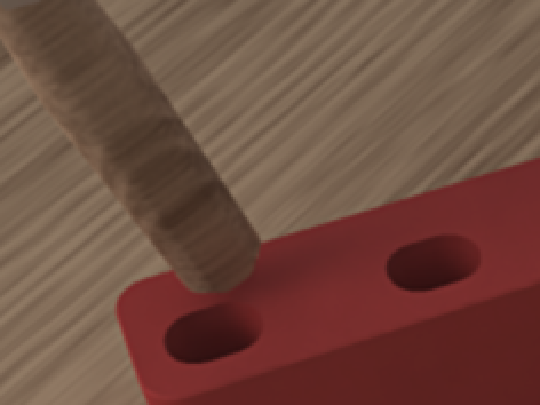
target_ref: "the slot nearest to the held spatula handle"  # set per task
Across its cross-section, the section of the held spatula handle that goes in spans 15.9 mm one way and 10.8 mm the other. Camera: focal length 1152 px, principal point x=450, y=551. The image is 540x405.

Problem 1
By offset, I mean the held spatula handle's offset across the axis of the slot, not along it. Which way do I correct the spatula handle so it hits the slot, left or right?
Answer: left

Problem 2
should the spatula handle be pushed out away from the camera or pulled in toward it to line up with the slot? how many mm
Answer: pulled in toward the camera, 9.2 mm

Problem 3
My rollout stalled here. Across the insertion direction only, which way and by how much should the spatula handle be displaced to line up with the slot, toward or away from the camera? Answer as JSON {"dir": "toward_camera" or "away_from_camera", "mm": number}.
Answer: {"dir": "toward_camera", "mm": 9.2}

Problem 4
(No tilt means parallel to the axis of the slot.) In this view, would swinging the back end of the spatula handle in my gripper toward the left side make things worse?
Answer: Yes

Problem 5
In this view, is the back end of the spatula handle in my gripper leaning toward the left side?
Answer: Yes

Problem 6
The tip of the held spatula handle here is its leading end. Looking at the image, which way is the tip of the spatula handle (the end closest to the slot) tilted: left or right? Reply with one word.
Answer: right

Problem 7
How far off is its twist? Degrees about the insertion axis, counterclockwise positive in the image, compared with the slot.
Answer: +10

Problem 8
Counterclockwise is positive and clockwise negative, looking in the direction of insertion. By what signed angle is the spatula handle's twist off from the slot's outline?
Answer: +10°

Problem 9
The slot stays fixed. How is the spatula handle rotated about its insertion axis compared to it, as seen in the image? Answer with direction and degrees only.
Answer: counterclockwise 10 degrees
